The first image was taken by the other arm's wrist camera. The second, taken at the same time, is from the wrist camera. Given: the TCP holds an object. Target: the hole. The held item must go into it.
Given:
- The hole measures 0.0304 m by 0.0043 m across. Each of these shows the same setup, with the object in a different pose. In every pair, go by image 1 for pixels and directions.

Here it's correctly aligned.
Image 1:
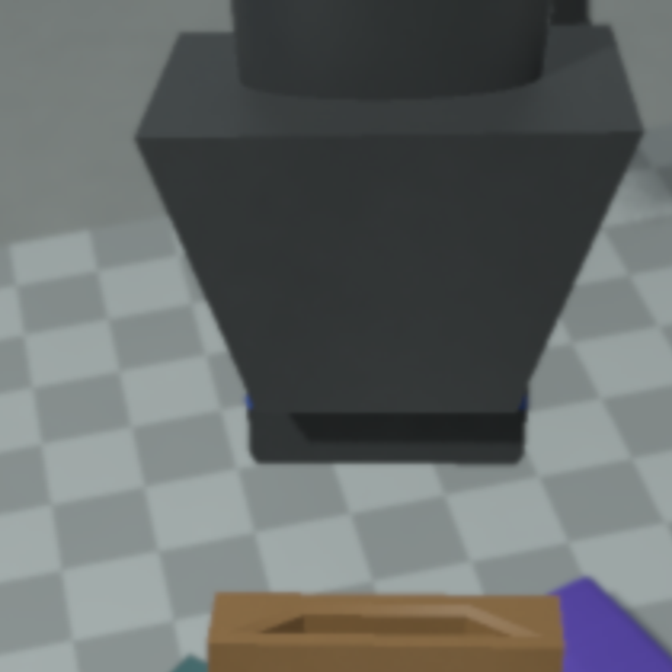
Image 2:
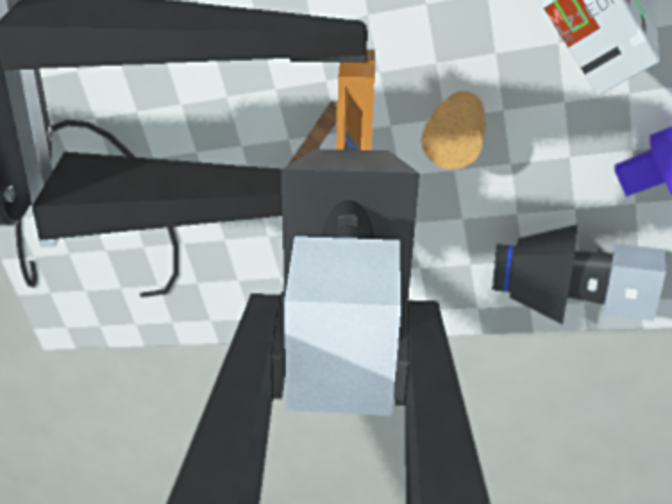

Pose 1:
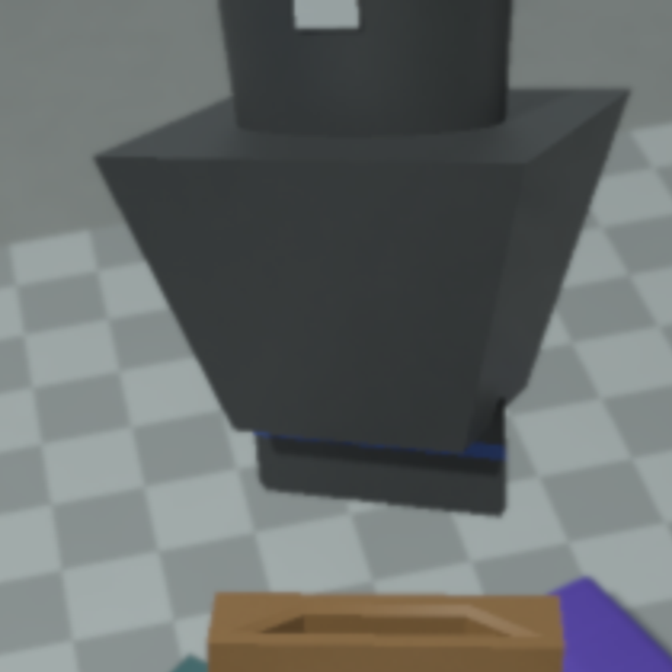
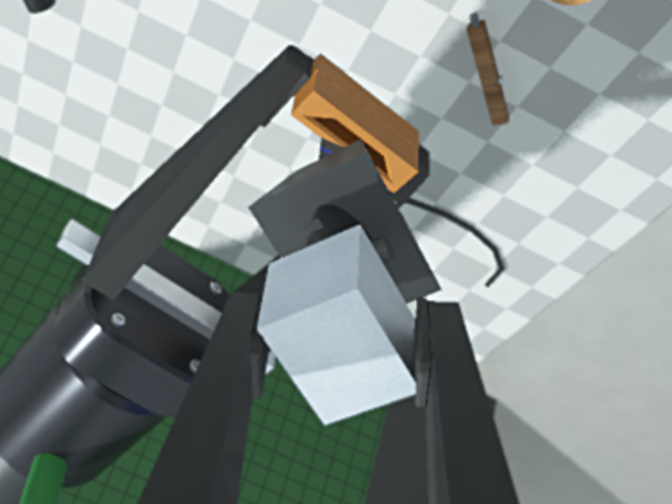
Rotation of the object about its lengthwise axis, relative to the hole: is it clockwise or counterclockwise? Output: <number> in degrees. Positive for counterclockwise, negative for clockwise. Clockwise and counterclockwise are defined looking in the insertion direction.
-22
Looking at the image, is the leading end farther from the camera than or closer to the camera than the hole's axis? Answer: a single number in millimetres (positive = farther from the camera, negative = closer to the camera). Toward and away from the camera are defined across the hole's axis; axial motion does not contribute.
0.1
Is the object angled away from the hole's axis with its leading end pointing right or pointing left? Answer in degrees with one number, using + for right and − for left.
3
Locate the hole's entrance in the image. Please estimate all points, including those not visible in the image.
[384, 619]
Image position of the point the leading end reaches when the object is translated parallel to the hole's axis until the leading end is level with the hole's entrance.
[384, 618]

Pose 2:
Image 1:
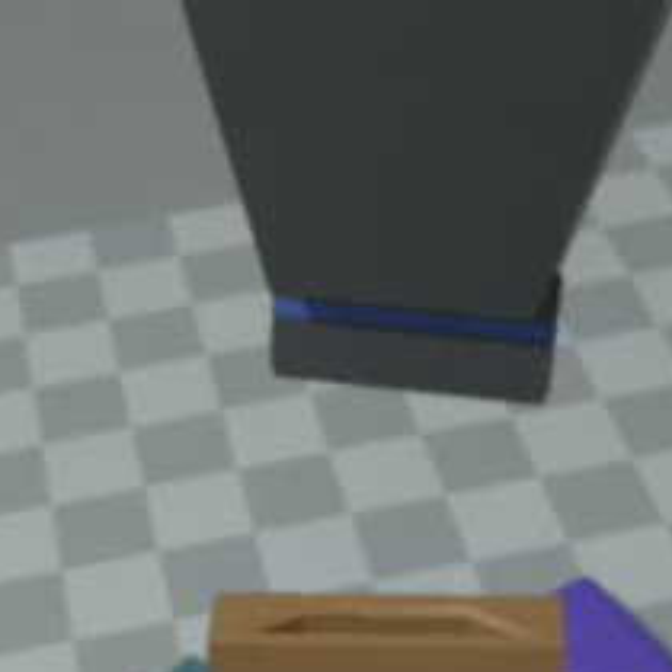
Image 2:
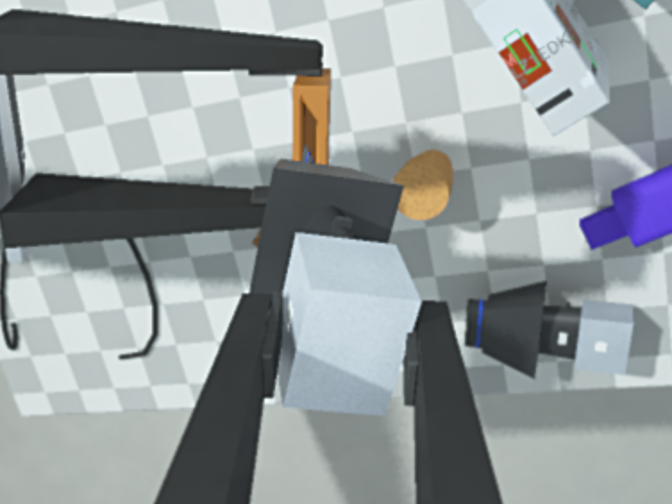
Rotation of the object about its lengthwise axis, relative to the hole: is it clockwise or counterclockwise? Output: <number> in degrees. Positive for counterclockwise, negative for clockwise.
-11
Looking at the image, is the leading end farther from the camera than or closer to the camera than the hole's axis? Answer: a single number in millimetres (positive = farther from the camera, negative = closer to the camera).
-0.1
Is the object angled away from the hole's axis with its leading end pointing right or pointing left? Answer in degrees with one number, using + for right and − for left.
-4
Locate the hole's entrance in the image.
[384, 619]
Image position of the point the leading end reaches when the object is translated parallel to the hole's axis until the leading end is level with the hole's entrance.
[404, 619]

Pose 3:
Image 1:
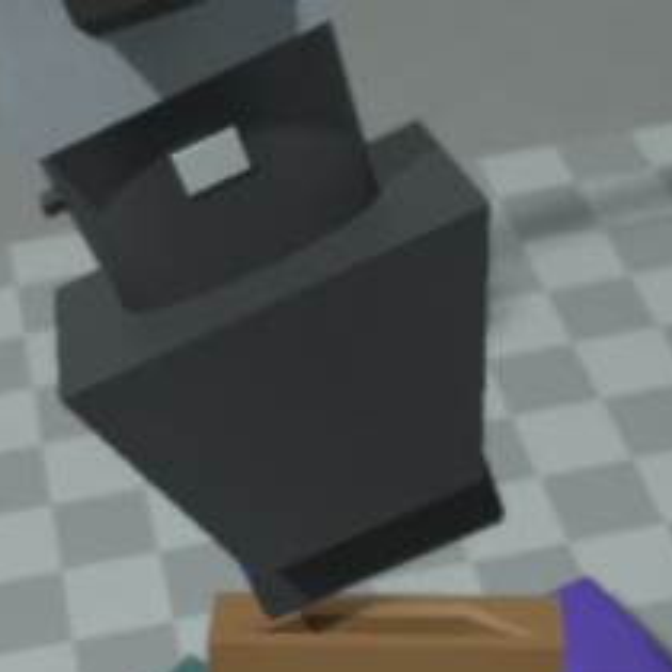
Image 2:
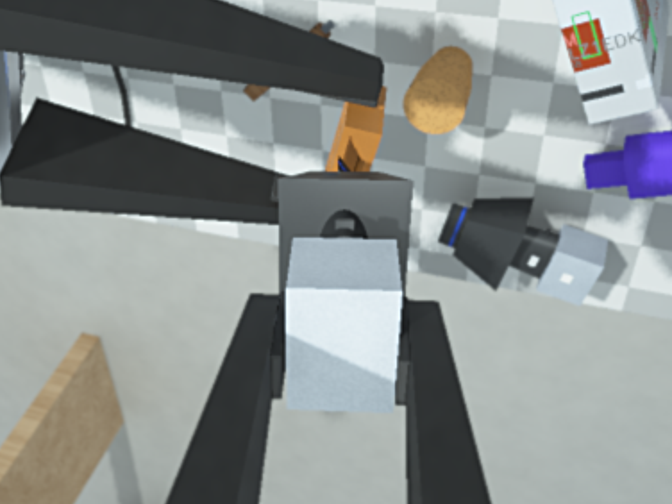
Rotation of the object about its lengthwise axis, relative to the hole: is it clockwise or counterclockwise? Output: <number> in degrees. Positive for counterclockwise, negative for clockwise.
13
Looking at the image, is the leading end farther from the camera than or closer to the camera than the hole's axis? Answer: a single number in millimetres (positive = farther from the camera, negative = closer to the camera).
0.0
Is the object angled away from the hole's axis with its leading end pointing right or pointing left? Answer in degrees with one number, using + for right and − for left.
20
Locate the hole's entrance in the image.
[384, 619]
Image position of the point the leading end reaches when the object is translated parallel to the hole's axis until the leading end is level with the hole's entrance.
[383, 619]

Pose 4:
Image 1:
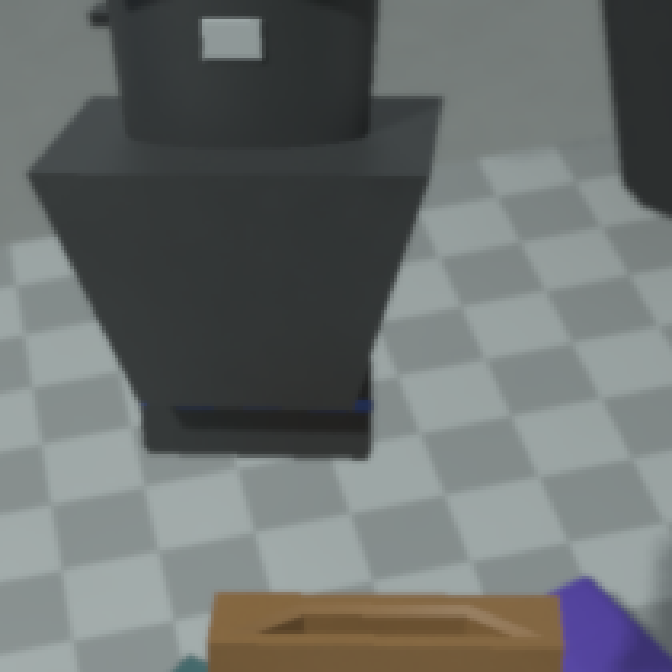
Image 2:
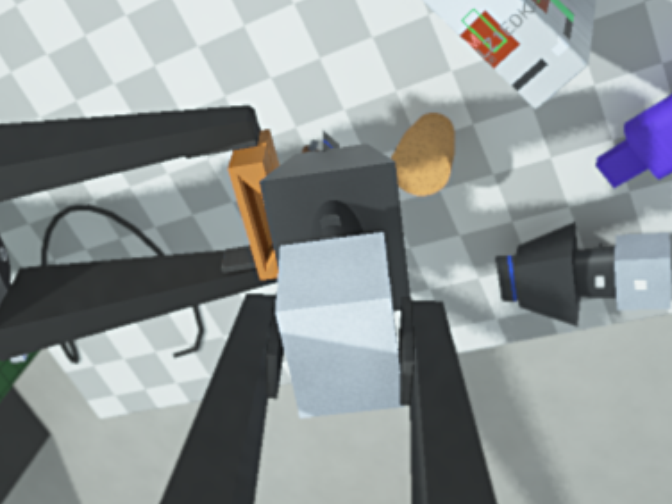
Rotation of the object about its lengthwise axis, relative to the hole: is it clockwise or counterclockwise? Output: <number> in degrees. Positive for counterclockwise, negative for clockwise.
-3
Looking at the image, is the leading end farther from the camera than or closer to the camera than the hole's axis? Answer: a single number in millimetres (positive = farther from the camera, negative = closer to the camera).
27.8
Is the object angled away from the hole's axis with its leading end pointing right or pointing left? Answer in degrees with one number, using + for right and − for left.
0
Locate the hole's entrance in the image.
[384, 619]
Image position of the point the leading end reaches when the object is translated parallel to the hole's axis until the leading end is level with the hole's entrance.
[261, 500]

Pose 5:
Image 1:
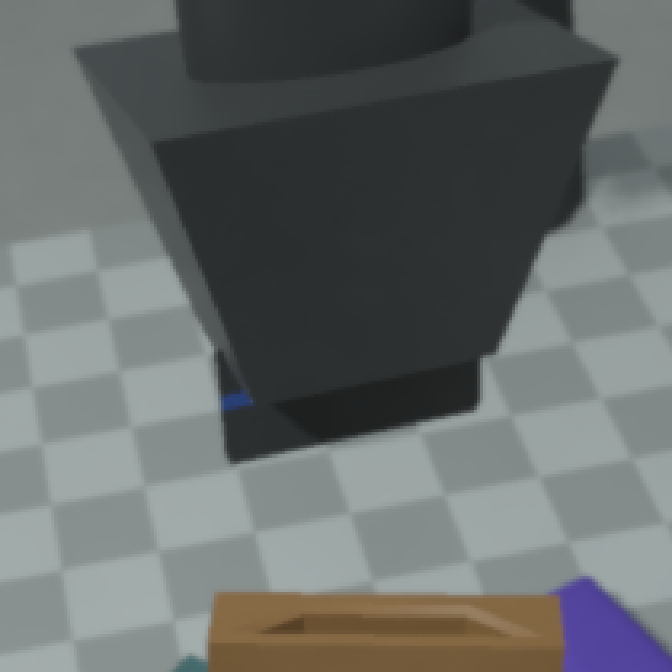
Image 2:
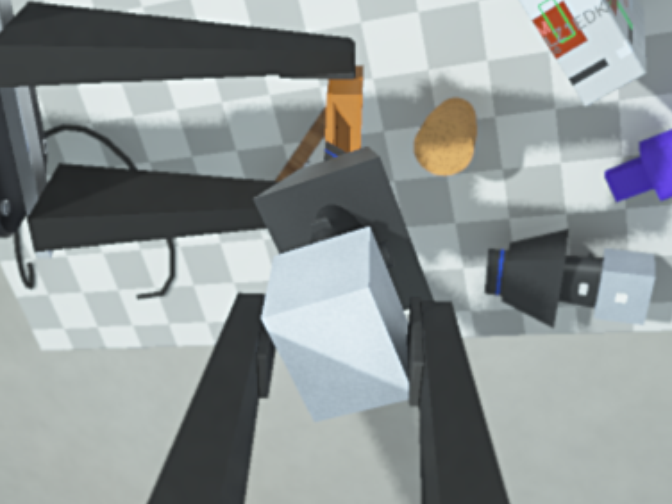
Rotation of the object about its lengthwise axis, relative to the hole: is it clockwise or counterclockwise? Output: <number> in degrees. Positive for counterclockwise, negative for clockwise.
22
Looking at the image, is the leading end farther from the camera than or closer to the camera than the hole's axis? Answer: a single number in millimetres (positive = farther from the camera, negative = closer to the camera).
3.2
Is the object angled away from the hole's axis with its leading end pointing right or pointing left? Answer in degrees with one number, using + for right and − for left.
2
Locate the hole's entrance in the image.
[384, 619]
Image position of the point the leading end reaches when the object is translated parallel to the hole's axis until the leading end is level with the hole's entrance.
[351, 603]
